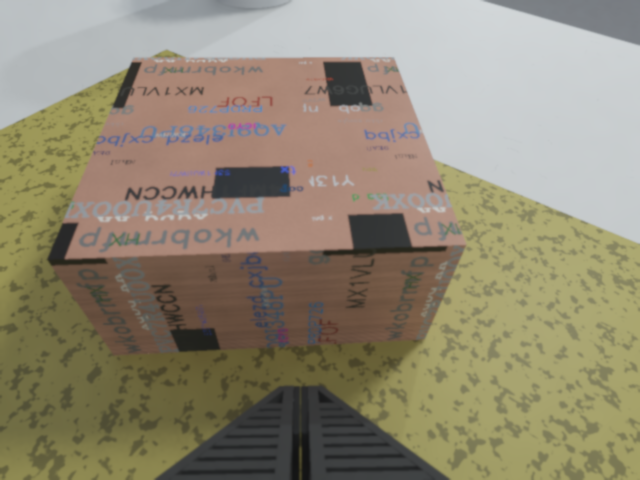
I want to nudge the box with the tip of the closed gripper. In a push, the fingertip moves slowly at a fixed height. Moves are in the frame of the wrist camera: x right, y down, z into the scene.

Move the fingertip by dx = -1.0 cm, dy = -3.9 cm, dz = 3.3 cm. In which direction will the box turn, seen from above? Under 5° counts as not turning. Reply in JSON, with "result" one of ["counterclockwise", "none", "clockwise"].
{"result": "none"}

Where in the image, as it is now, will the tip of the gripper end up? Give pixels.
(279, 279)

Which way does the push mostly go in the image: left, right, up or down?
up

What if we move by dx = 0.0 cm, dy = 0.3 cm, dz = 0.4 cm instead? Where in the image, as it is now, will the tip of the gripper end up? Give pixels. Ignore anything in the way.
(301, 411)

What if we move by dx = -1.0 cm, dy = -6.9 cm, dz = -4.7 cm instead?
(245, 174)

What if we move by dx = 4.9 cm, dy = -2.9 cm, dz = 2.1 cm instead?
(432, 307)

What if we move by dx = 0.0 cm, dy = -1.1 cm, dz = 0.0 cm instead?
(300, 373)

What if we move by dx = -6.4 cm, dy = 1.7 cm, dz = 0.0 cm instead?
(107, 459)
